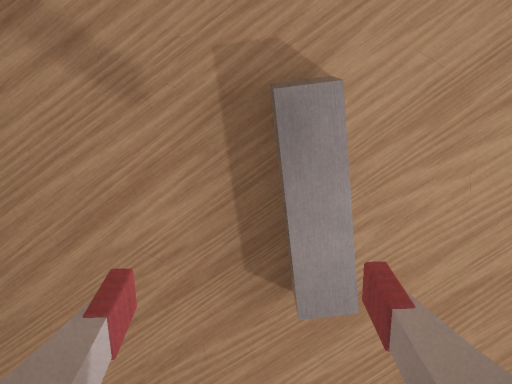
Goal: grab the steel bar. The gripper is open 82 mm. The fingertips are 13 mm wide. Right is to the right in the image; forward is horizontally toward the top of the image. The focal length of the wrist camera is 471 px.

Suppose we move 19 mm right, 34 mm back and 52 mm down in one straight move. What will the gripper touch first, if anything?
Nothing

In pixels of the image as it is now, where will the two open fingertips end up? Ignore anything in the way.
(204, 298) and (371, 293)

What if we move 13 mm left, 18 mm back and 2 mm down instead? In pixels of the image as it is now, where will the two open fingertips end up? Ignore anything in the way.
(105, 329) and (323, 322)

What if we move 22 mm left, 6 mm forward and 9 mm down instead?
(80, 261) and (300, 256)
